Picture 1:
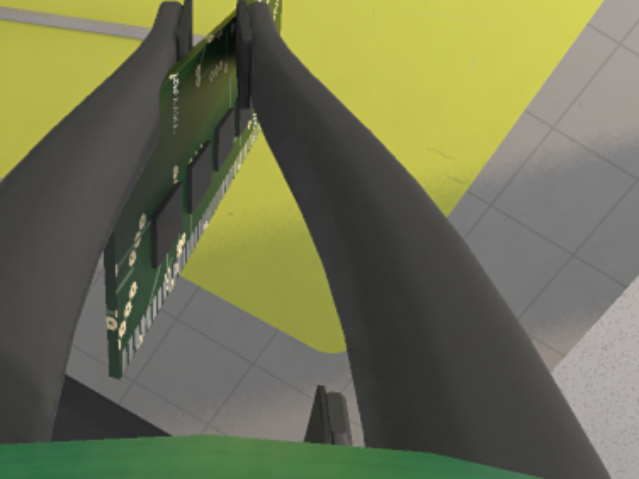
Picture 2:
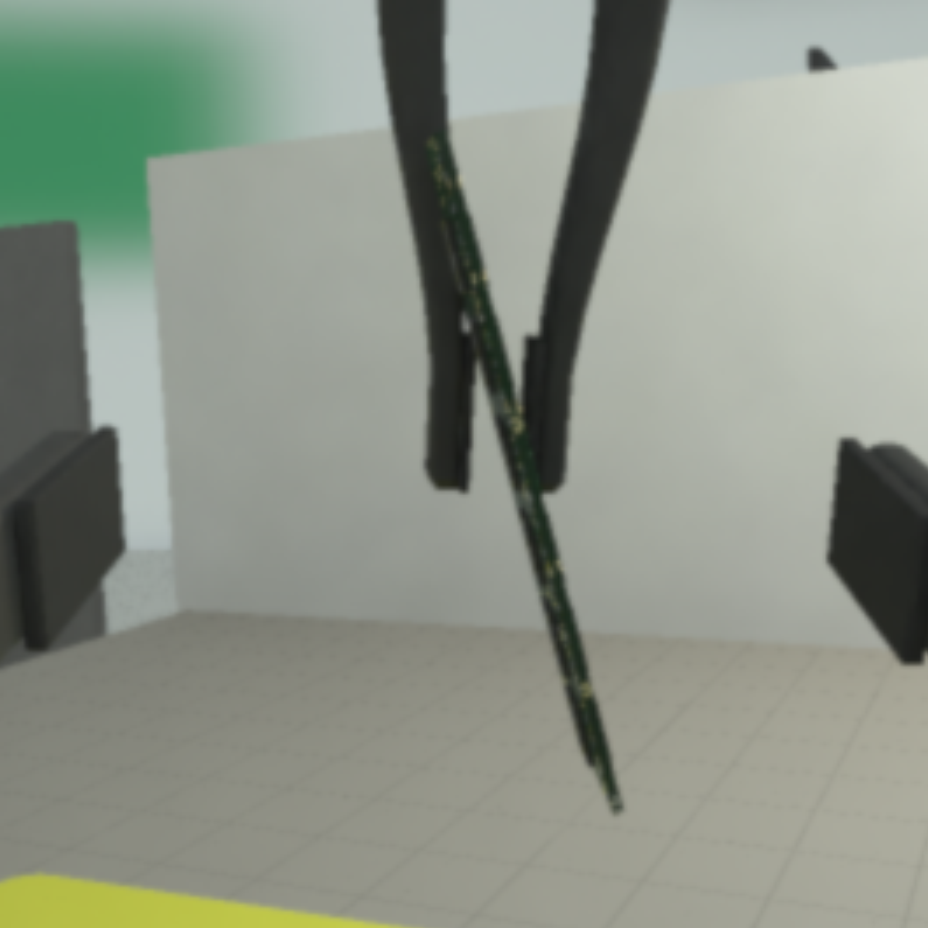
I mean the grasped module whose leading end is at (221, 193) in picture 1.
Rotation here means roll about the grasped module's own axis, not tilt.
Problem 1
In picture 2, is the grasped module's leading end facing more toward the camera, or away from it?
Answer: toward
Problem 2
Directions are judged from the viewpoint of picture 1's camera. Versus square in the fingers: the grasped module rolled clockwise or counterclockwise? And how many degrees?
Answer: clockwise, 18°
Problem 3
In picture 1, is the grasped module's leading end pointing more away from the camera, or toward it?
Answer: away
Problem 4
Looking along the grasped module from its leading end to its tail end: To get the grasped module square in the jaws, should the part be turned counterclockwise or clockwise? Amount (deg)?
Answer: clockwise, 18°
